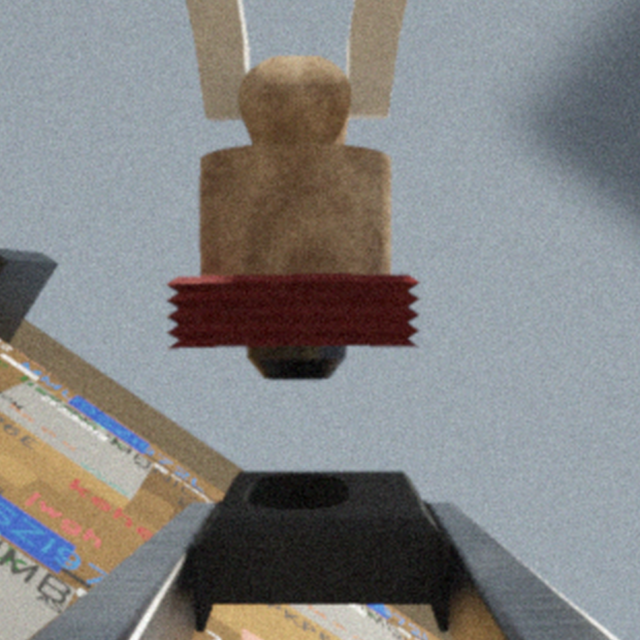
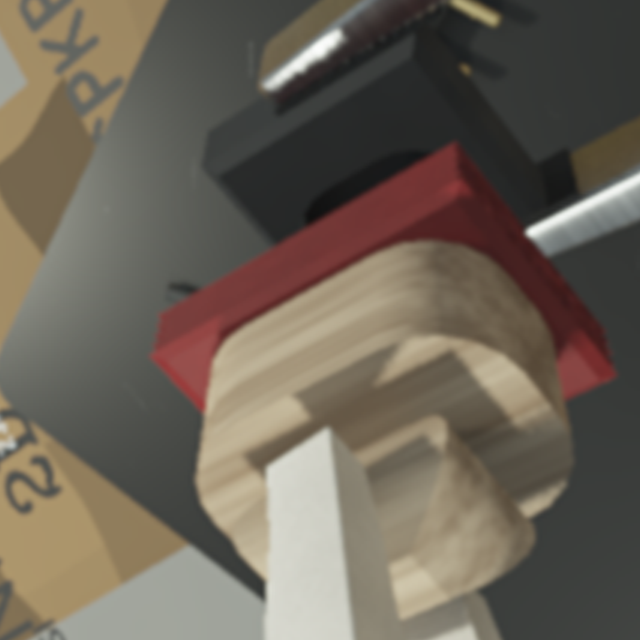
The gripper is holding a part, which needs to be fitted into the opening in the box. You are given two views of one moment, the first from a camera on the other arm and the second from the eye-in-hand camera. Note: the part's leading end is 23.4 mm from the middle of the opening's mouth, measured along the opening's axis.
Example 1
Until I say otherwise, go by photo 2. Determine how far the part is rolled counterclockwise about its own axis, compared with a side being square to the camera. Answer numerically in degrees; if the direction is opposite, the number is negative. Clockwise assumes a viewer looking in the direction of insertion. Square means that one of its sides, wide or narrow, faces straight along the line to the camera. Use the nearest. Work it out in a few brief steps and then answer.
Across its tip, its midline runs from [324, 325] to [428, 268]
Square to the camera, that would run from [312, 297] to [439, 297]
So it's rolled about 34° counterclockwise
So: 34

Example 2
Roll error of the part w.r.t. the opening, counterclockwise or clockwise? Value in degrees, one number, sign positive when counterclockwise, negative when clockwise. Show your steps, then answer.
Across its tip, its midline runs from [324, 325] to [428, 268]
Matched to the opening, that would run from [323, 325] to [428, 269]
So it's rolled about 0°
So: 0

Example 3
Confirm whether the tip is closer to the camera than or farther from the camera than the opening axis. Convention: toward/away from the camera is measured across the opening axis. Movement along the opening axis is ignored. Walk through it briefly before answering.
Photo 2: tip at [375, 297], opening at [385, 216]
Photo 1: tip at [297, 376], opening at [297, 490]
Let g be the gap along the axis, d the offset away from photo 2's camera, and s the offset to the right in photo 2
s ≈ -2.1 mm
In photo 2 it looks 13.6 mm out along the axis: 0.53 g + 0.85 d + 0.01 s = 13.6
In photo 1 it looks 23.4 mm out along the axis: 0.97 g + 0.13 d - 0.19 s = 23.4
Solving: g = 23.5 mm, d = 1.4 mm
So: Farther

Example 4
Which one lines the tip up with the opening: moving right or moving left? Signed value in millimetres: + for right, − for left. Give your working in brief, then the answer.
Tip at [375, 297], opening at [385, 216]
Gap along the axis ≈ 23.4 mm
Pushed straight in, it lands at [373, 222]
Its miss has a component of 12.1 px left
Scale that way ≈ 5.61 px/mm
Offset = 12.1 / 5.61 = 2.2 mm
So: 2.2

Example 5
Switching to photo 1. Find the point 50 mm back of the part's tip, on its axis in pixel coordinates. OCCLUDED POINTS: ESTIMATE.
[297, 137]

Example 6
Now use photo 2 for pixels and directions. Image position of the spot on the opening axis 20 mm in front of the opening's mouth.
[387, 279]

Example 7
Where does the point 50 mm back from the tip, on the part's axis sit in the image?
[379, 510]

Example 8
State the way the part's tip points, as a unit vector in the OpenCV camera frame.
[0.16, -0.50, 0.85]

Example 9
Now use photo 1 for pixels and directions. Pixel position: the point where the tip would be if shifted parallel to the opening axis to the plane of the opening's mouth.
[298, 487]
